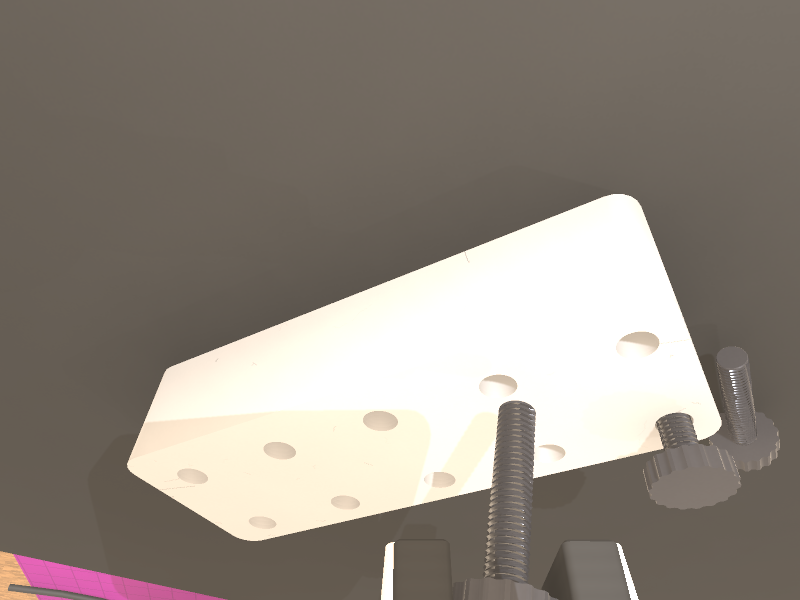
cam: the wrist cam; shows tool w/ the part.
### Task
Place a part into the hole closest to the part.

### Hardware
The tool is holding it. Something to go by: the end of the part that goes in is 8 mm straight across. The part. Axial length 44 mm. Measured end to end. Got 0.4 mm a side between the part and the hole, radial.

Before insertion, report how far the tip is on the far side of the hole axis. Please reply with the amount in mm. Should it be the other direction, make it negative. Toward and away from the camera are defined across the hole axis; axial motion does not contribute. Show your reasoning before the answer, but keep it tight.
Tip at (517, 410), hole at (498, 386)
Gap along the axis ≈ 10.3 mm
Pushed straight in, it lands at (513, 372)
Its miss has a component of 13.2 px nearer to the camera
Scale that way ≈ 2.75 px/mm
Offset = 13.2 / 2.75 = 4.8 mm
So: -4.8
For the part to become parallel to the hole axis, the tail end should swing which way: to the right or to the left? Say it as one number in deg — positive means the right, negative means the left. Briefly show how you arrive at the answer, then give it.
Tip at (517, 410)
30 mm back along its center line: (507, 549)
If it were straight, that would be at (530, 552)
The difference has a component of 22.6 px to the left
At about 5.73 px/mm, that's 22.6 / 5.73 = 3.9 mm
Its tail end leans asin(3.9 / 30) = 7° that way, so its tip points to the right
So: 7
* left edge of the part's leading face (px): (498, 409)
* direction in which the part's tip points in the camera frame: [0.18, -0.70, 0.70]
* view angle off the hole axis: 53 degrees
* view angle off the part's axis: 54 degrees
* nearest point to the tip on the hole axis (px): (500, 424)
